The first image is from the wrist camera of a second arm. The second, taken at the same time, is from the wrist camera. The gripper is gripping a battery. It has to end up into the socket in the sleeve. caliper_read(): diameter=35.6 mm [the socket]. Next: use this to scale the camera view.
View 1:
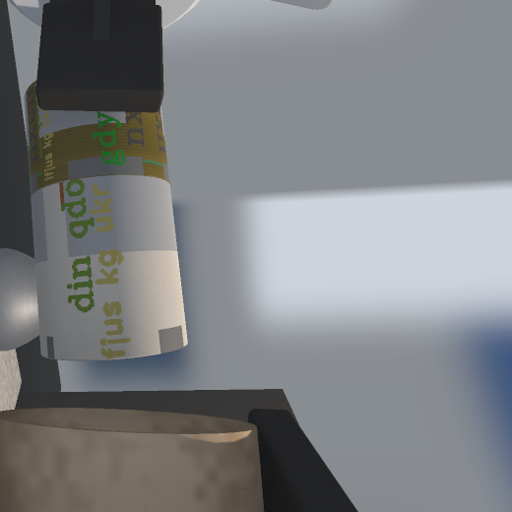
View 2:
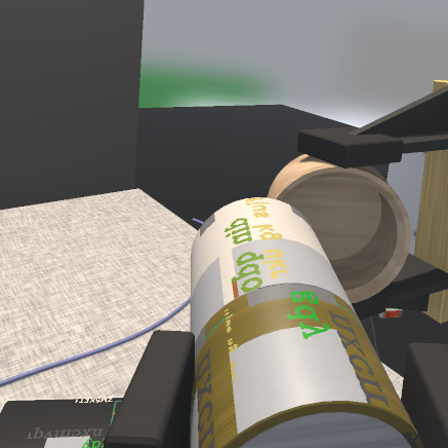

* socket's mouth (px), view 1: x=121, y=417
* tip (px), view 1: x=113, y=348
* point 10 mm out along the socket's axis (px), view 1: x=121, y=355
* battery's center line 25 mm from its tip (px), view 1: x=104, y=239
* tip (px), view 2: x=254, y=254
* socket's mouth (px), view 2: x=336, y=238
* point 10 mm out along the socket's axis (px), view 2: x=341, y=253
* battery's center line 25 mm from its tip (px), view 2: x=270, y=318
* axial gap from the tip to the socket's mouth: 12.5 mm
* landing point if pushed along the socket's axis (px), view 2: x=257, y=235
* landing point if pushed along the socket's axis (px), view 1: x=113, y=408

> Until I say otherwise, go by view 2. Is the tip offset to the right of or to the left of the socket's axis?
left

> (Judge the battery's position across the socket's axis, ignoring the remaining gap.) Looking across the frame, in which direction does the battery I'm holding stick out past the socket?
To the left.

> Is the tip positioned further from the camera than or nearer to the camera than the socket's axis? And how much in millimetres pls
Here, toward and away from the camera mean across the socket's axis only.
2.9 mm nearer

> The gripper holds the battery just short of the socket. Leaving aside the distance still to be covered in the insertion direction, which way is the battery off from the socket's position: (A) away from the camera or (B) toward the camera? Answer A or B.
B

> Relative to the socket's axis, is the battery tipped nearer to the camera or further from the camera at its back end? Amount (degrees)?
8 degrees further
